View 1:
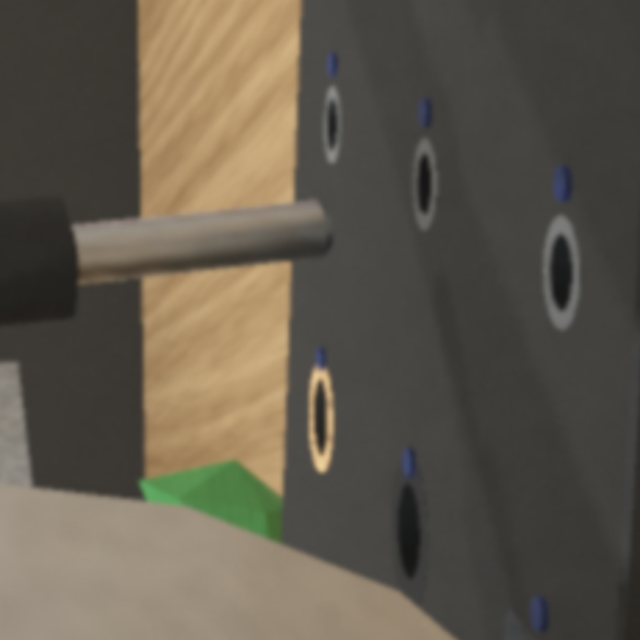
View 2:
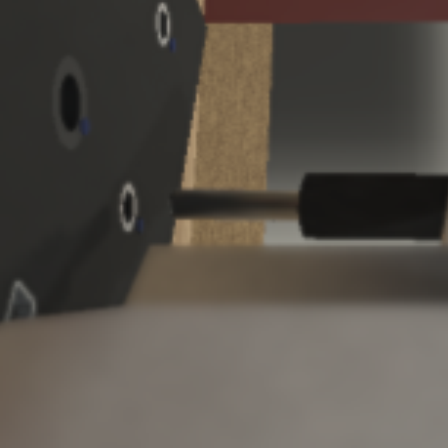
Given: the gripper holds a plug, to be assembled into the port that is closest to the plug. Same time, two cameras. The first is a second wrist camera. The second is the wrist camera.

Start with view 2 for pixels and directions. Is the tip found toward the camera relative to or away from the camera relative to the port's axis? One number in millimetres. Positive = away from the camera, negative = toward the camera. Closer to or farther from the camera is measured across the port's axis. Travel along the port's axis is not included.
-3.1
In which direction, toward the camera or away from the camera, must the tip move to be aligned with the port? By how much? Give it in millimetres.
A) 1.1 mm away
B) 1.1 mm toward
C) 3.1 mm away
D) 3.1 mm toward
C
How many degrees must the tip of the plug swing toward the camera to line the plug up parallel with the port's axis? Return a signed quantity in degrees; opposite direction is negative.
7
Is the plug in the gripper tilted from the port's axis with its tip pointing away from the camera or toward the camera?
Away
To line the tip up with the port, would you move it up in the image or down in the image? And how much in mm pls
Down, 0.3 mm
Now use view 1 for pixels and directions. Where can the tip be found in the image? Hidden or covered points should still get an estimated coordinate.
(327, 228)
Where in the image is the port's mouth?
(425, 184)
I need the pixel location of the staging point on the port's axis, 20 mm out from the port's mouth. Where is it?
(131, 181)
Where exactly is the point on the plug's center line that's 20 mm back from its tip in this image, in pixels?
(35, 259)
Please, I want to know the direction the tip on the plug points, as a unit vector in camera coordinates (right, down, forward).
[0.99, -0.10, 0.05]
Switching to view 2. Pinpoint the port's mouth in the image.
(128, 207)
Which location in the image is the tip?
(173, 204)
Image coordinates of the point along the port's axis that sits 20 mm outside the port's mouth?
(279, 205)
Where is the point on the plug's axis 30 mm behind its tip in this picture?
(400, 206)
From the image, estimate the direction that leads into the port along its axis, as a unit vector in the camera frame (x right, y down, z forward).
[-1.00, 0.01, -0.01]
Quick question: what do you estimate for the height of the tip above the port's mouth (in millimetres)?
6.8 mm
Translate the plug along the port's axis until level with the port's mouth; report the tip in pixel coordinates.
(120, 204)
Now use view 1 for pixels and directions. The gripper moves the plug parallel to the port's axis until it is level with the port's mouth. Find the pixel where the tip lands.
(427, 229)
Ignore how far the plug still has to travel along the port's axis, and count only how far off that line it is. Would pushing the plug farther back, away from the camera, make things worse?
No
